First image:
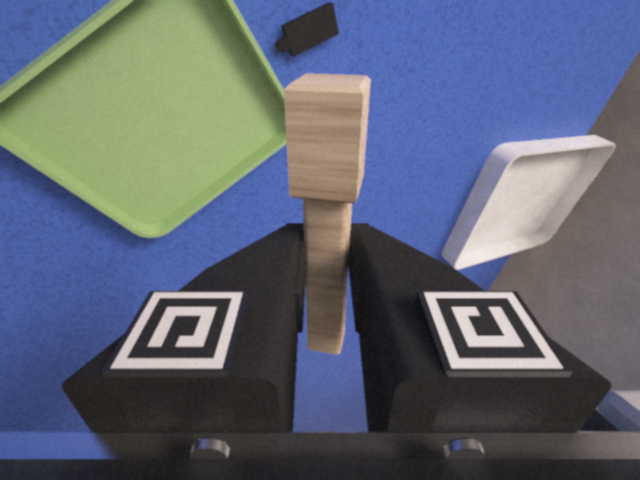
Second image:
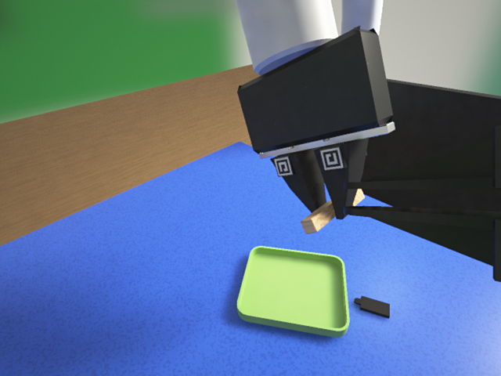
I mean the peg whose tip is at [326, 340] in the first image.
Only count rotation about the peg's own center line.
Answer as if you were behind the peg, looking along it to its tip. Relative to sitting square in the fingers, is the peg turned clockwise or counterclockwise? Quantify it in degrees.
clockwise, 12°
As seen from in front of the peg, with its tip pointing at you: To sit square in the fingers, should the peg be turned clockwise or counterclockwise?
clockwise
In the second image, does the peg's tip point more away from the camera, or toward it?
toward
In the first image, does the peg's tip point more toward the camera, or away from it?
away
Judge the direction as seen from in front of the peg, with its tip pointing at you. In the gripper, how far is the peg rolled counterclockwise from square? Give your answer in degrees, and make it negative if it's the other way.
+12
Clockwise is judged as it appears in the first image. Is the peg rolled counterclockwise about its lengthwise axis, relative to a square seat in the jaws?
no
